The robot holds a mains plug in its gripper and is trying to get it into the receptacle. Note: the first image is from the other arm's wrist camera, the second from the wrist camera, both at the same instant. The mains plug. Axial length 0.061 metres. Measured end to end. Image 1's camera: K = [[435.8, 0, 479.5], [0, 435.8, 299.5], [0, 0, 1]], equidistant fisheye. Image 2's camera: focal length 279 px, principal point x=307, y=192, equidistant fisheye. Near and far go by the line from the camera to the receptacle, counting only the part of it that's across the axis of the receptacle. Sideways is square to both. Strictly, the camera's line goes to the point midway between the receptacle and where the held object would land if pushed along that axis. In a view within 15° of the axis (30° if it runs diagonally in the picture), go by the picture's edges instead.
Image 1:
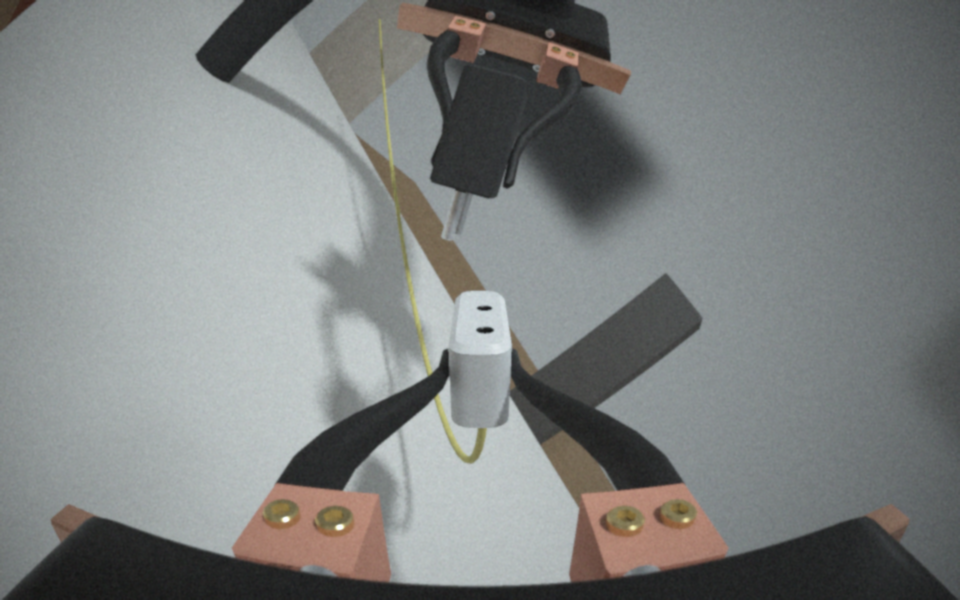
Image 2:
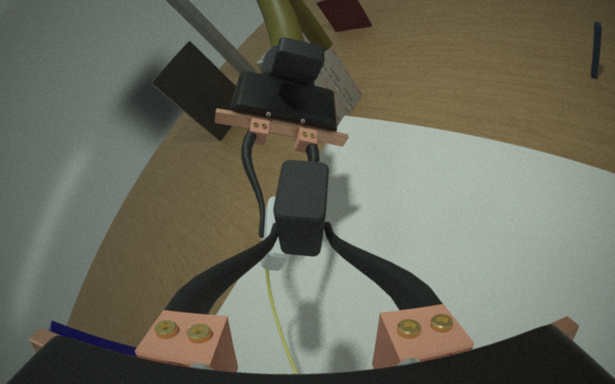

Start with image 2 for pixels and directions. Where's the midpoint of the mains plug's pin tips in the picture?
x=303, y=242
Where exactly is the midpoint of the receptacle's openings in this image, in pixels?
x=278, y=218
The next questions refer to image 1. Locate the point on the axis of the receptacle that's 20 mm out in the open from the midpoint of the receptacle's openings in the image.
x=485, y=258
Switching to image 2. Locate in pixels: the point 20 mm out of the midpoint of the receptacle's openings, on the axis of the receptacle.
x=284, y=203
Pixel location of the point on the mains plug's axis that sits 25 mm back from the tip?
x=302, y=224
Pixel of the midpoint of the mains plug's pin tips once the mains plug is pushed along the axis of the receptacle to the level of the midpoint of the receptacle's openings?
x=294, y=256
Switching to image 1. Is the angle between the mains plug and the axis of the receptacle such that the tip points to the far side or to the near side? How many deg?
near side, 3 deg
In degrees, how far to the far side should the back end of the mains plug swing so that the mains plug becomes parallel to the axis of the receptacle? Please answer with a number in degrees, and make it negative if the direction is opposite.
-3
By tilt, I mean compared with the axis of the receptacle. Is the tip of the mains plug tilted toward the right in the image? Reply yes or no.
no
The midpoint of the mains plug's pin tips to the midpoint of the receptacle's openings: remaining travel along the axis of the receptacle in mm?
21.3 mm
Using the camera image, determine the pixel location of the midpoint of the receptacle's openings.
x=484, y=318
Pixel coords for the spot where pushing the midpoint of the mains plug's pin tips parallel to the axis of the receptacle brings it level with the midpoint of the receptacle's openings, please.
x=452, y=290
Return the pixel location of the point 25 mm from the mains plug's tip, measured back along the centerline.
x=470, y=172
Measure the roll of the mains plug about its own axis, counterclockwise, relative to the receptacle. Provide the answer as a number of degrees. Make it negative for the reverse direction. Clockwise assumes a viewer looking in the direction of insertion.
-7
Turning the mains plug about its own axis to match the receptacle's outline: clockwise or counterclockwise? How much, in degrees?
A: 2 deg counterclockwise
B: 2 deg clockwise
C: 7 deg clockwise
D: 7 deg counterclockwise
D
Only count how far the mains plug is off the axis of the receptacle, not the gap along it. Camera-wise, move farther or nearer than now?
Nearer
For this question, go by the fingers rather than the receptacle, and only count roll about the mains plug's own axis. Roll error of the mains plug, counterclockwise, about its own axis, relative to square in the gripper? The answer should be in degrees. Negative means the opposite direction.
-7
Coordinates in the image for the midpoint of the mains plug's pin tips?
x=451, y=236
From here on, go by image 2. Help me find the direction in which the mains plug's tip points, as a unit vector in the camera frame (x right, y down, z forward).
[-0.01, 0.56, 0.83]
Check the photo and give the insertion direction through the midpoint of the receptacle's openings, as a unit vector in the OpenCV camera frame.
[-0.29, 0.59, 0.75]
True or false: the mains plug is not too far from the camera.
True
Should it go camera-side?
No.
